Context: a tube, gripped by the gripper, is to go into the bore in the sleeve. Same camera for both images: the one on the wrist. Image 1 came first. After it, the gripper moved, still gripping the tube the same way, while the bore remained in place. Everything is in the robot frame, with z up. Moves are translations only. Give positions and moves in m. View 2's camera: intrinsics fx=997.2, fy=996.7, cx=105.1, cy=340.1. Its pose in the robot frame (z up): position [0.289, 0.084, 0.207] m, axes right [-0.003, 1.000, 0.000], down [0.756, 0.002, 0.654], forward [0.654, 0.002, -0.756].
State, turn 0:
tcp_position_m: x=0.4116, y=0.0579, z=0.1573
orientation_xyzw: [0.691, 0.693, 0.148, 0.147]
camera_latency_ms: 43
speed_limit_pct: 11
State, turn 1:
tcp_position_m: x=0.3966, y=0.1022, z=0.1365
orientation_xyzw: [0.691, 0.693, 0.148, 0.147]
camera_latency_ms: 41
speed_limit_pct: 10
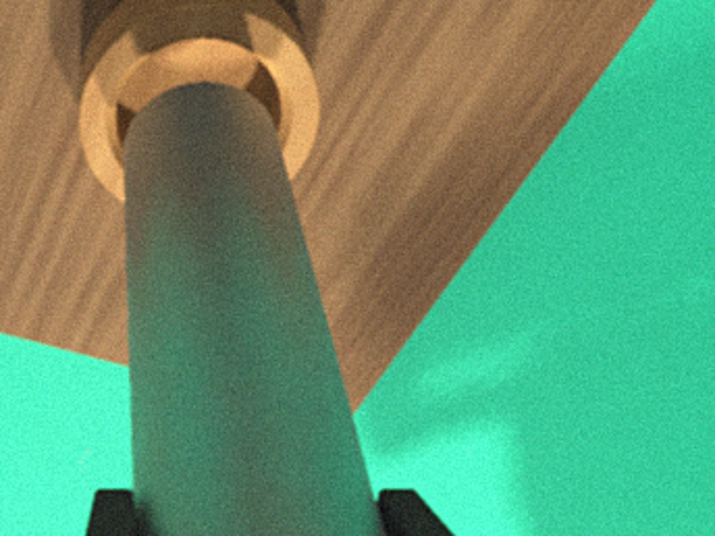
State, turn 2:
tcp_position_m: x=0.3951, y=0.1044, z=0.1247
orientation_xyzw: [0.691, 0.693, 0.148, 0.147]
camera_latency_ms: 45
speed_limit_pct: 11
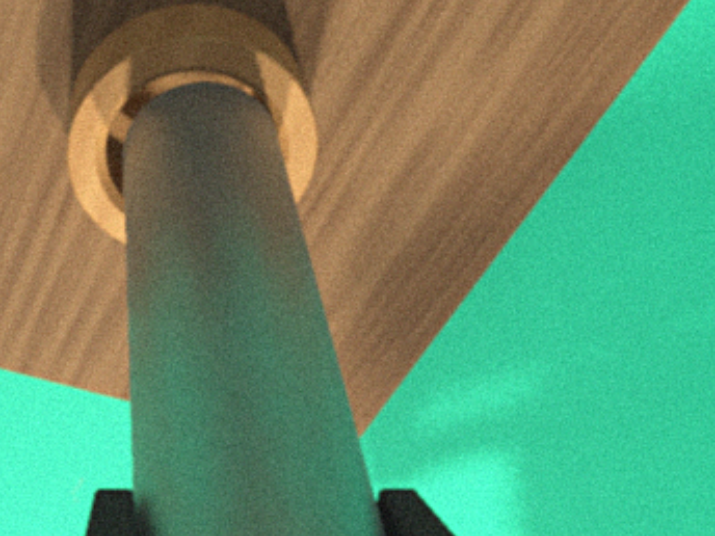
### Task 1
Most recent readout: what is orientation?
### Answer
[0.691, 0.693, 0.148, 0.147]
